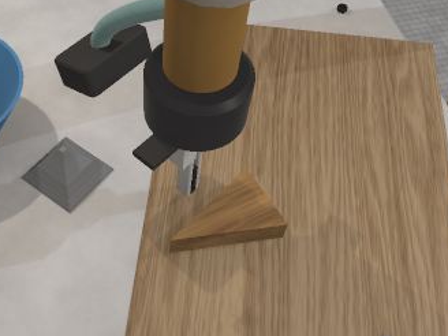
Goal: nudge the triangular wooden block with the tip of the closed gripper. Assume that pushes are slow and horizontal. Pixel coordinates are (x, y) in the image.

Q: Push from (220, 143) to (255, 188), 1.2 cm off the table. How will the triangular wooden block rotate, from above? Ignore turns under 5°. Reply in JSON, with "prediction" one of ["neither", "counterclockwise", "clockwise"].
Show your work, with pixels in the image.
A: In the image, it goes mostly down.
The center of mass is at (233, 216).
The push's line passes right of the center of mass.
Pushing down, right of the center of mass, turns it clockwise.
Answer: {"prediction": "clockwise"}
